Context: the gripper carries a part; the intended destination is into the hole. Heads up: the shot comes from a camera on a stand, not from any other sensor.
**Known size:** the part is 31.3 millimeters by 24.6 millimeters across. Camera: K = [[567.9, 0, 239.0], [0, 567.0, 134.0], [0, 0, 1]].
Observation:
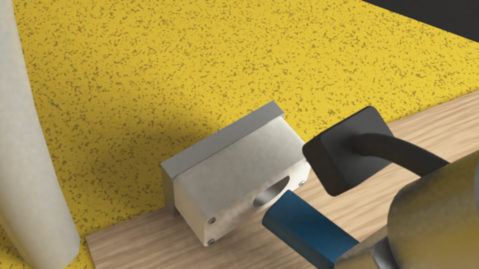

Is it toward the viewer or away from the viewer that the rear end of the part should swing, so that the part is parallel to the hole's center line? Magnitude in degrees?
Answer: toward, 6°

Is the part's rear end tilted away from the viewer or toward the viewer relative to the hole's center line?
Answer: away
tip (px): (274, 206)

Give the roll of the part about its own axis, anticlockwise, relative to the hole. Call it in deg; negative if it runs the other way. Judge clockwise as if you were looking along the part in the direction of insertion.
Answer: -9

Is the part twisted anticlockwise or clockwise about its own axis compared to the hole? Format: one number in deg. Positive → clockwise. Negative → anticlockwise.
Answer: 9

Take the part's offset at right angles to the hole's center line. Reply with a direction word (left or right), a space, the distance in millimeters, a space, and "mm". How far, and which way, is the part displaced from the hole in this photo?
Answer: left 4.9 mm

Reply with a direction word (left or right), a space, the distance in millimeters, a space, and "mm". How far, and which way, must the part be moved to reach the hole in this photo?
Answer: right 4.9 mm
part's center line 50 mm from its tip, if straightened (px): (321, 262)
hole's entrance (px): (271, 191)
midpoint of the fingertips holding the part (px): (346, 268)

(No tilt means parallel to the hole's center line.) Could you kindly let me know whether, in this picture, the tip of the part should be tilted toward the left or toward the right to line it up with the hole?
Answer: The tip should be tilted toward the right.

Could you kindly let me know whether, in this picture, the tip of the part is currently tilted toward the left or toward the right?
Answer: The tip is tilted toward the left.
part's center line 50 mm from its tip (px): (333, 251)
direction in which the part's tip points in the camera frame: [-0.76, -0.57, 0.31]
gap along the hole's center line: 10.3 mm
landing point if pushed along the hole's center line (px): (265, 195)
